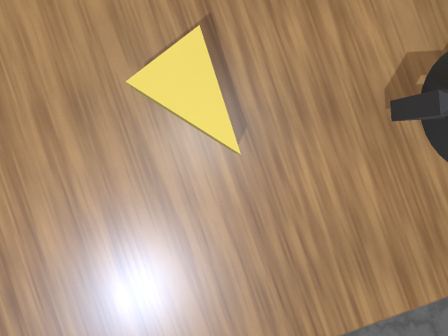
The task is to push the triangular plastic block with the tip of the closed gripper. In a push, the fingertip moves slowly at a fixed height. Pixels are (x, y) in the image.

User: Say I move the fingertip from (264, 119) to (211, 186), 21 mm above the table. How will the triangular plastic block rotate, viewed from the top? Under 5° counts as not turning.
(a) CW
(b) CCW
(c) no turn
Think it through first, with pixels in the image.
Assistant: In the image, it goes mostly down.
The center of mass is at (189, 91).
The push's line passes right of the center of mass.
Pushing down, right of the center of mass, turns it clockwise.
Answer: a
